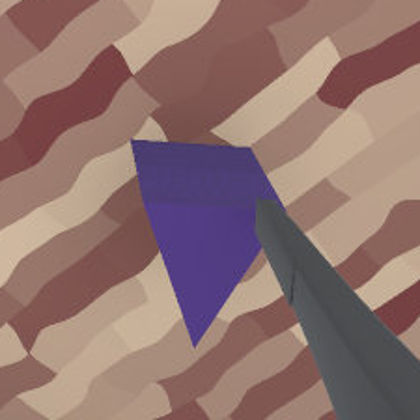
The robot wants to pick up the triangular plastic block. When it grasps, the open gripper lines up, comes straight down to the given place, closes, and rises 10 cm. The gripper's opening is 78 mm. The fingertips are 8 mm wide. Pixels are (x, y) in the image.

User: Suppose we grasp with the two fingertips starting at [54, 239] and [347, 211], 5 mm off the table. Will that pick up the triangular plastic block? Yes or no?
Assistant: Yes
